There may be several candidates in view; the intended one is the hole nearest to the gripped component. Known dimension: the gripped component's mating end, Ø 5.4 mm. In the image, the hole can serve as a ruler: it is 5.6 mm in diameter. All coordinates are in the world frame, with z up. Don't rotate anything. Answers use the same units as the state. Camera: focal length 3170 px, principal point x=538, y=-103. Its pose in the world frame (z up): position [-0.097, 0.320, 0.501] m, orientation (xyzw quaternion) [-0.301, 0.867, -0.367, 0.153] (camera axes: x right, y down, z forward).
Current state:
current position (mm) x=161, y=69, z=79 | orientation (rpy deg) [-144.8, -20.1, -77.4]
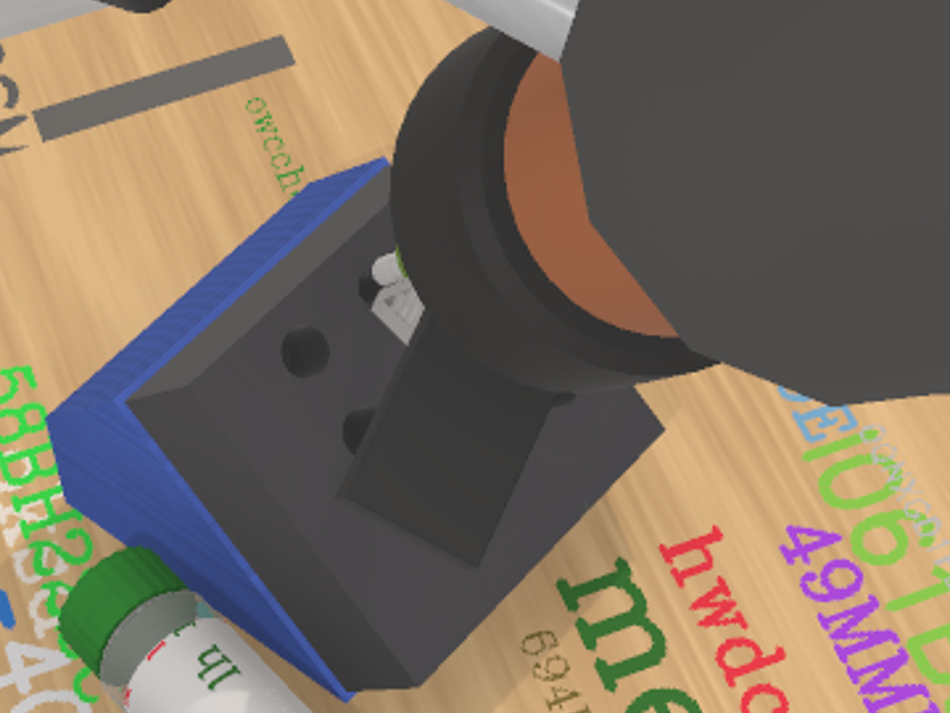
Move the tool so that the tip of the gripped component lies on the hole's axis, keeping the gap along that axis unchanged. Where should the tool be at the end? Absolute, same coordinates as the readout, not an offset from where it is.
x=160, y=72, z=78
